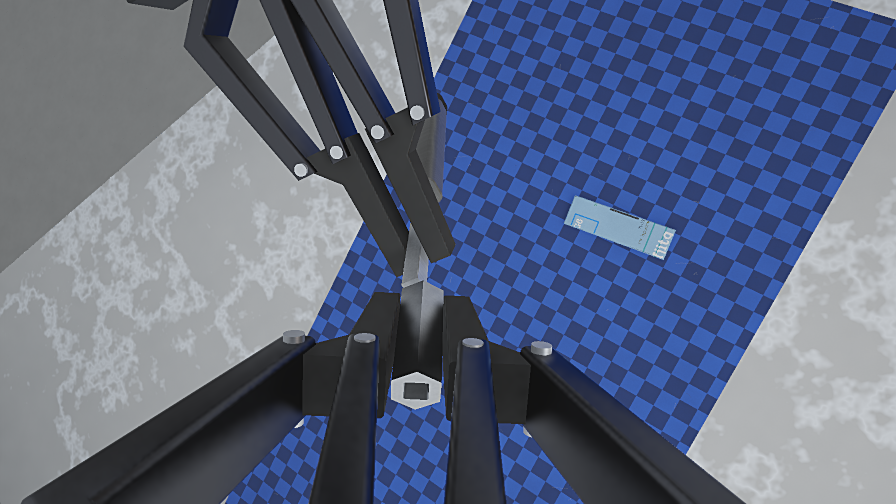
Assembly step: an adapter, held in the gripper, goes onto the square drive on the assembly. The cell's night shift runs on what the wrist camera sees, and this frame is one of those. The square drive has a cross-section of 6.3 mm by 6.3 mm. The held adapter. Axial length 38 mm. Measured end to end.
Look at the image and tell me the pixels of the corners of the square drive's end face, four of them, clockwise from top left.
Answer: (400, 284), (417, 277), (426, 291), (410, 297)

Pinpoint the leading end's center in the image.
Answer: (422, 297)

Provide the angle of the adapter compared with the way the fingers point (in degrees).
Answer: 25

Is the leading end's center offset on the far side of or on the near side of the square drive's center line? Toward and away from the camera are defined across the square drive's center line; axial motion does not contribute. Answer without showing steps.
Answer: near side

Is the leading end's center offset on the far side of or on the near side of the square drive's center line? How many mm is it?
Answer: 2.1 mm to the near side

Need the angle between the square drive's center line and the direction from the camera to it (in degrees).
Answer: 39

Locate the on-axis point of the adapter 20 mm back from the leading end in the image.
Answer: (419, 343)

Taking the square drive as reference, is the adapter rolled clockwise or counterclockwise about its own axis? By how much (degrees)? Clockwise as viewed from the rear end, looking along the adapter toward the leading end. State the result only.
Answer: 31° clockwise

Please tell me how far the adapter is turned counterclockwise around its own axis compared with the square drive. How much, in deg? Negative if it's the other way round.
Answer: -31

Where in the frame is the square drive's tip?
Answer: (413, 287)

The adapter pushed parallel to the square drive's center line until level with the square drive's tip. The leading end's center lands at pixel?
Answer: (423, 283)

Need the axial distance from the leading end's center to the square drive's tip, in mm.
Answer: 7.3
